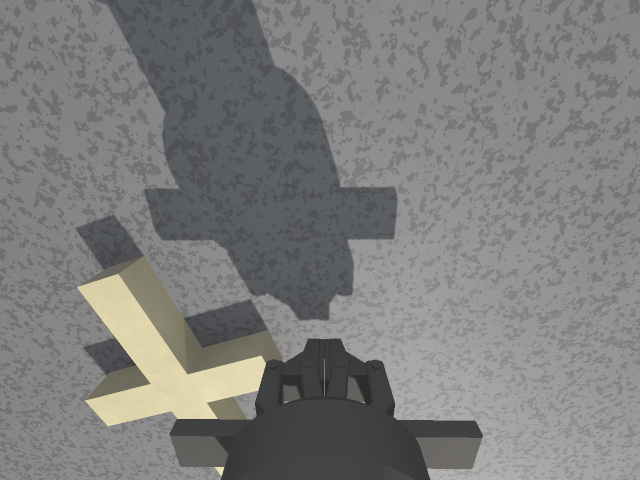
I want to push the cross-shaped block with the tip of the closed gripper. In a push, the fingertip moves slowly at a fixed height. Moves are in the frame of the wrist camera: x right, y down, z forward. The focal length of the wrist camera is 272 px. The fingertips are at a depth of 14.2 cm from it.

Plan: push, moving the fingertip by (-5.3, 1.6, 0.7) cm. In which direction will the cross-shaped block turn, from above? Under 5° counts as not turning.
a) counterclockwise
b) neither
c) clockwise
b

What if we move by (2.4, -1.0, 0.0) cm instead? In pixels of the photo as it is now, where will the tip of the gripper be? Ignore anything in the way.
(369, 331)

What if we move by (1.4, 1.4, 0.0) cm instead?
(351, 377)

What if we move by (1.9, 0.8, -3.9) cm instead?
(376, 415)
